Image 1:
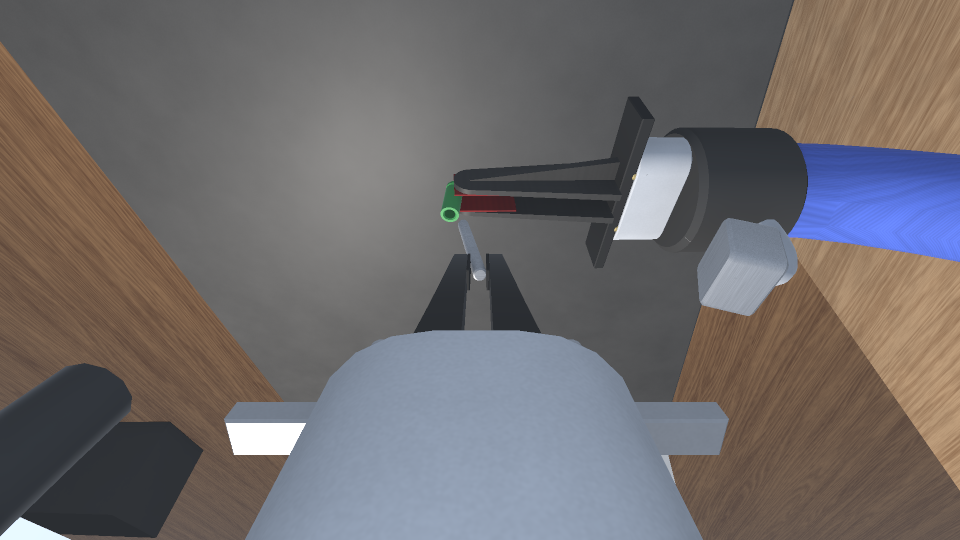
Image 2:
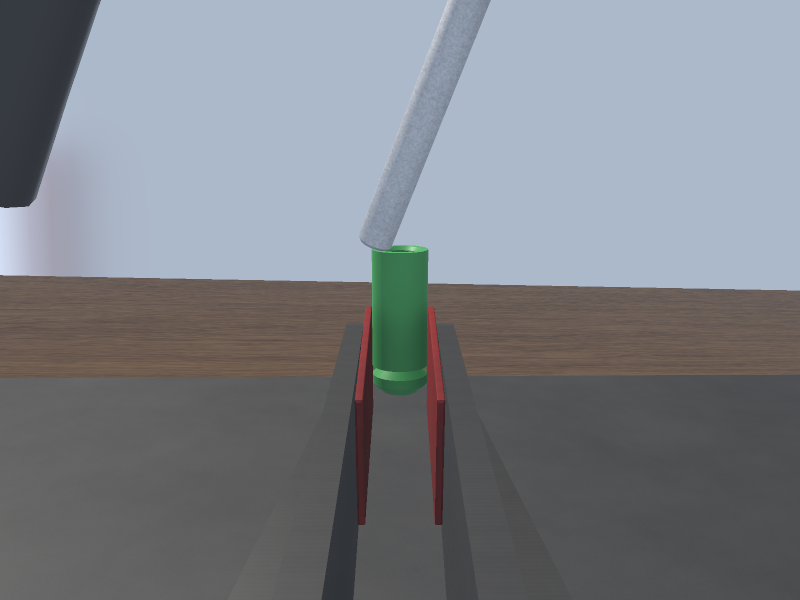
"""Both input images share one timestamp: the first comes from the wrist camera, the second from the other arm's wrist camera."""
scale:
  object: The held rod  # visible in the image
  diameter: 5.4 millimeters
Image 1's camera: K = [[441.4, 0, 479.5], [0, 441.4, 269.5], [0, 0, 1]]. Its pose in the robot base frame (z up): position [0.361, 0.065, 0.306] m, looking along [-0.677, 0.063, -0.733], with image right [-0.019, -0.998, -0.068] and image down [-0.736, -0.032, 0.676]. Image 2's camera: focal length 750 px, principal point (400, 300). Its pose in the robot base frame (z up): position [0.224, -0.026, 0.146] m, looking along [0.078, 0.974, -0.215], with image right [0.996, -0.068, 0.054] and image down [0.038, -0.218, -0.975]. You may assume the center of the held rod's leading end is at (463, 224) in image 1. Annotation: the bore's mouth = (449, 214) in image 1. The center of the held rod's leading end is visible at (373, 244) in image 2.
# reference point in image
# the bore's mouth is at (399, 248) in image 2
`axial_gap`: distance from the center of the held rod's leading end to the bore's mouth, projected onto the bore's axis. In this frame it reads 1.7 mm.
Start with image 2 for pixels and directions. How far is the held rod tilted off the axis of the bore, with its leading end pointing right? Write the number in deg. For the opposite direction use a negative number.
-21
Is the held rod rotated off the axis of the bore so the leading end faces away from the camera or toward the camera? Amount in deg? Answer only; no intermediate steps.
Away, 13°
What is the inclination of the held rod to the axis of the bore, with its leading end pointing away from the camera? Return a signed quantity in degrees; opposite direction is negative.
13
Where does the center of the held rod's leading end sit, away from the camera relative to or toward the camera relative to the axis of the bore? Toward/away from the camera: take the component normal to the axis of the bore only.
Toward
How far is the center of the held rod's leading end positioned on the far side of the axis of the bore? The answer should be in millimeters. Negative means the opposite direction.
-7
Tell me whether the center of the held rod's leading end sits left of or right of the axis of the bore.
Left
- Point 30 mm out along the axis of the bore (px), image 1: (441, 256)
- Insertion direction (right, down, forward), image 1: [0.08, -0.71, 0.70]
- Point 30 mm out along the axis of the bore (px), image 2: (399, 56)
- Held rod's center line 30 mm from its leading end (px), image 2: (448, 53)
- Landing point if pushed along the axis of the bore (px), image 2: (373, 255)
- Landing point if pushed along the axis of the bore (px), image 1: (463, 222)
